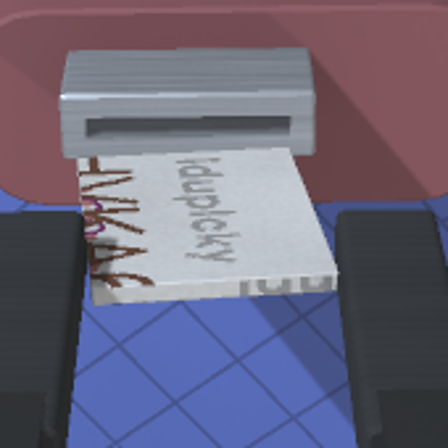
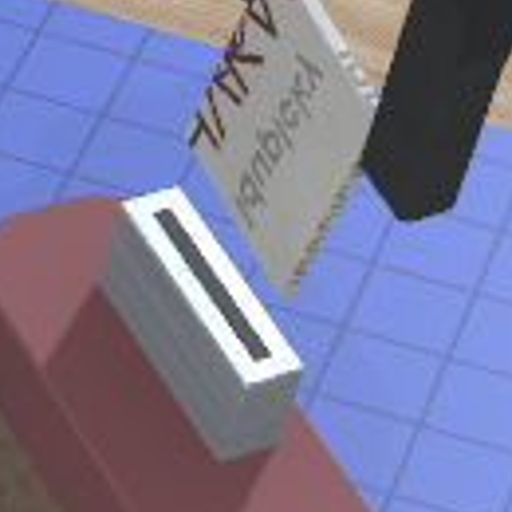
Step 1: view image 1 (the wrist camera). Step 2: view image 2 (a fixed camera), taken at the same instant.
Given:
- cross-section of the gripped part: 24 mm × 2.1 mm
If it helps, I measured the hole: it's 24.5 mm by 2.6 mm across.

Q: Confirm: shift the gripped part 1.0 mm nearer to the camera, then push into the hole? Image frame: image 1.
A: No. That move goes the wrong way. Swing the gripped part's back end 6° to the left and 3° further from the camera, pivoting on its leading end. Shift the gripped part 1.0 mm further from the camera. Then guide it straight in.

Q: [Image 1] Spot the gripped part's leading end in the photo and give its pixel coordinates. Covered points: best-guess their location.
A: x=183, y=160

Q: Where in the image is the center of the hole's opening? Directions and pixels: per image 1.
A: x=188, y=126

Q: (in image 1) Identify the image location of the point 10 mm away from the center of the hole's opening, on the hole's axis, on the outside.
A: x=187, y=163

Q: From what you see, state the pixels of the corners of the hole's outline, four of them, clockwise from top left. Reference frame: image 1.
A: x=85, y=118, x=290, y=115, x=290, y=135, x=86, y=138

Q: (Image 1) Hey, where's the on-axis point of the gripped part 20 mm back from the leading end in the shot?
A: x=202, y=236

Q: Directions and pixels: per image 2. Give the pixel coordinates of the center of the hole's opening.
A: x=211, y=283

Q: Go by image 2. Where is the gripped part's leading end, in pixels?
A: x=238, y=214

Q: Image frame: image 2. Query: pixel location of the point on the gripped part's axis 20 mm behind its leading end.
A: x=295, y=105

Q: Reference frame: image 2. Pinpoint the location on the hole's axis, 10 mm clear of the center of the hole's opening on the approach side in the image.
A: x=230, y=226

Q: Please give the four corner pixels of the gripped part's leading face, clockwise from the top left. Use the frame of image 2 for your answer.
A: x=183, y=135, x=198, y=132, x=294, y=294, x=278, y=298

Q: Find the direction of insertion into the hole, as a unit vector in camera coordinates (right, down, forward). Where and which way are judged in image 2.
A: [-0.15, 0.57, 0.81]

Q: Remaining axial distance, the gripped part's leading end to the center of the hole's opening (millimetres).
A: 11.2 mm

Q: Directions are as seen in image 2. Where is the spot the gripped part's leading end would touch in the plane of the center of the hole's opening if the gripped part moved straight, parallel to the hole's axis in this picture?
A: x=217, y=279

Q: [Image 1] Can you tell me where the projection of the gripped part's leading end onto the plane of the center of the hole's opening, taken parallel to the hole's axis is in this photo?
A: x=184, y=119

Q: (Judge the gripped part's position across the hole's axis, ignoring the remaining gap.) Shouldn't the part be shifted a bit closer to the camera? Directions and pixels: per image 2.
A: Yes

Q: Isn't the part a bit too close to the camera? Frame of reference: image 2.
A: No
